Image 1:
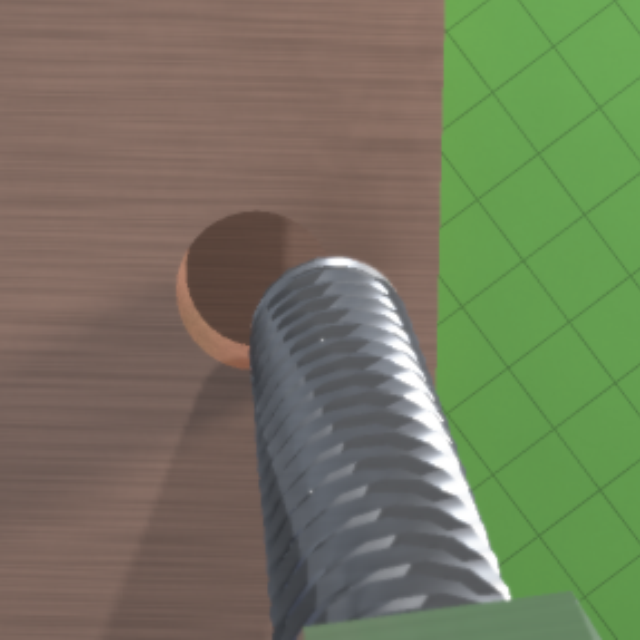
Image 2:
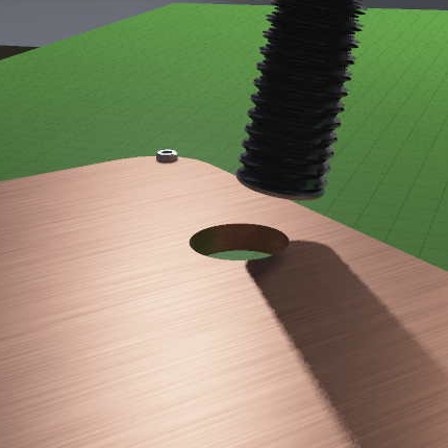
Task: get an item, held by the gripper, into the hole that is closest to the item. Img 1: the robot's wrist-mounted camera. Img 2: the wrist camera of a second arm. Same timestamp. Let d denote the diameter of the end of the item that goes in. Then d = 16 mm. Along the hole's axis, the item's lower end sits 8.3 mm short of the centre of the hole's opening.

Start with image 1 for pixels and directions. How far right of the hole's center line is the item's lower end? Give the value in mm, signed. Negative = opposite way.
+8.1
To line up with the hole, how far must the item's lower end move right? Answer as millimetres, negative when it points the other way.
-8.1
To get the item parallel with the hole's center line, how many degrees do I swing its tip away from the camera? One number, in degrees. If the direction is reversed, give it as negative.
+2
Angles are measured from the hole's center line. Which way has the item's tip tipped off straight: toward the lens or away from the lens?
Toward the lens, by 2°.
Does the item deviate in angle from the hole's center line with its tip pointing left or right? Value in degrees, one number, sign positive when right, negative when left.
-11
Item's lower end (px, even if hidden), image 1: (327, 329)
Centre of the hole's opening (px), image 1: (255, 290)
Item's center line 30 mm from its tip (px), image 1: (376, 548)
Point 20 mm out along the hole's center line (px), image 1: (226, 384)
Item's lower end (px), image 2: (279, 186)
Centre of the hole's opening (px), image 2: (239, 241)
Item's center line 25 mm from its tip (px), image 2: (311, 36)
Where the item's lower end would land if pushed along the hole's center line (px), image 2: (279, 231)
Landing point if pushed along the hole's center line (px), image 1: (332, 294)
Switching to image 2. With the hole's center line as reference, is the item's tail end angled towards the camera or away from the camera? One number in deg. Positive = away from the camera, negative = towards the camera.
+2
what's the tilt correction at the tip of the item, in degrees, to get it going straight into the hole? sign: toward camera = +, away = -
-2°
